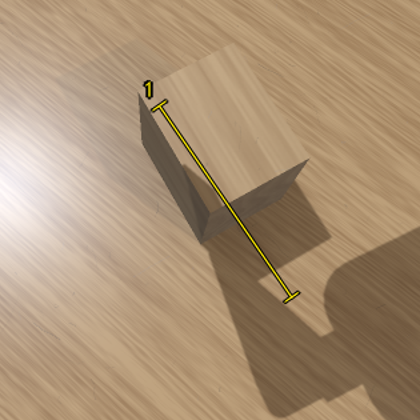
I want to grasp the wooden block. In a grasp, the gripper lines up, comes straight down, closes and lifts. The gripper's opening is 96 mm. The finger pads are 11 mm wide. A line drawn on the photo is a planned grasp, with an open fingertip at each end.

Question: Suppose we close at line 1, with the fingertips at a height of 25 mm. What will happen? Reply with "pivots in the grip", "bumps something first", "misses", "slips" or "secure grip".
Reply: secure grip
